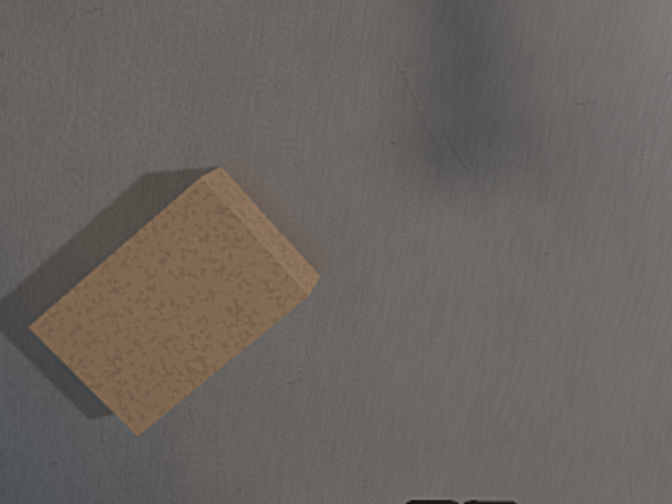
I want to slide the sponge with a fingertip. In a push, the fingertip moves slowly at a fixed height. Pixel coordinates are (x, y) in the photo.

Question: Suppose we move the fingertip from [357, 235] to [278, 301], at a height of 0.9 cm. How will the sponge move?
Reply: It slides, and turns clockwise by about 15° (seen from above).
